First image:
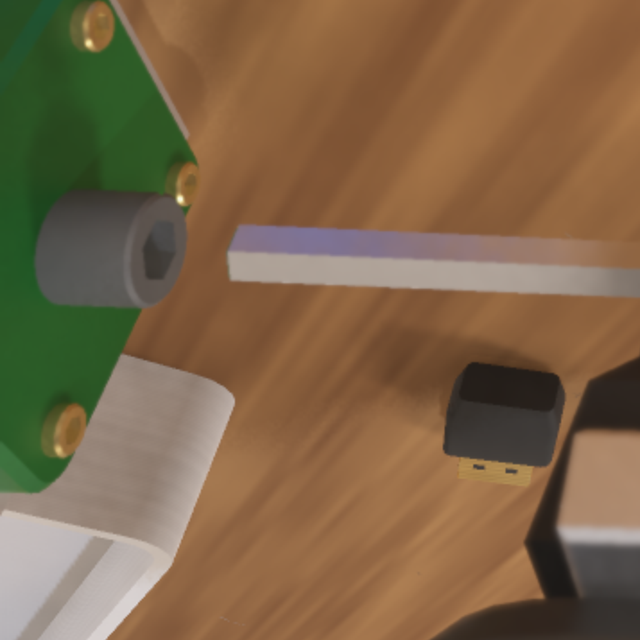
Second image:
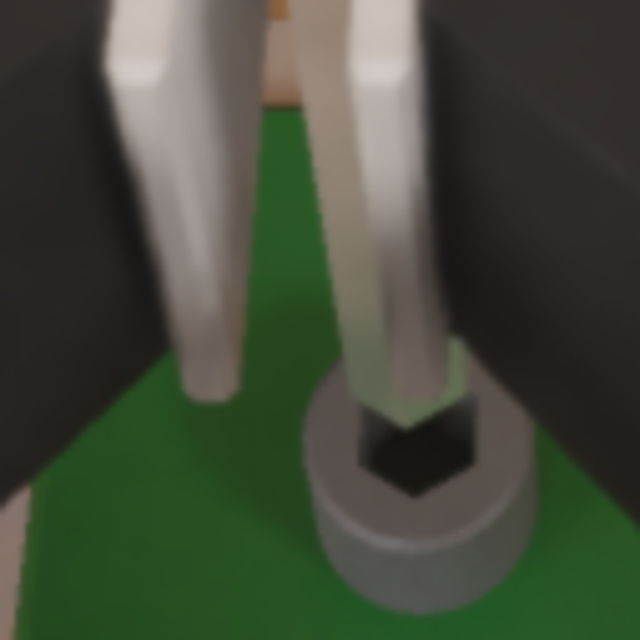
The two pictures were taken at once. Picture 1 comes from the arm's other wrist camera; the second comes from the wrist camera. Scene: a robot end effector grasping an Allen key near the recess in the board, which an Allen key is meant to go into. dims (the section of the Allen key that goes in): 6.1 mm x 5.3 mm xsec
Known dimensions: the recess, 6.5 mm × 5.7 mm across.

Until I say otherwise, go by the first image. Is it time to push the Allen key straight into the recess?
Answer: Yes. It's lined up and straight, so push it straight in.
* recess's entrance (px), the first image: (159, 250)
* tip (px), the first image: (238, 253)
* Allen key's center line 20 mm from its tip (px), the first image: (446, 261)
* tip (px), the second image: (409, 365)
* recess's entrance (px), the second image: (418, 430)
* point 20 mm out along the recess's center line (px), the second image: (395, 248)
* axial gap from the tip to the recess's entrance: 7 mm
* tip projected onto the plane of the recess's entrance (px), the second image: (417, 430)
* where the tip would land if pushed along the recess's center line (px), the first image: (159, 249)

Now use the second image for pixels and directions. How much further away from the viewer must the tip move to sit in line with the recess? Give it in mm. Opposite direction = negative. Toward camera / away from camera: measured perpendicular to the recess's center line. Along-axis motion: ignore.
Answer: 0
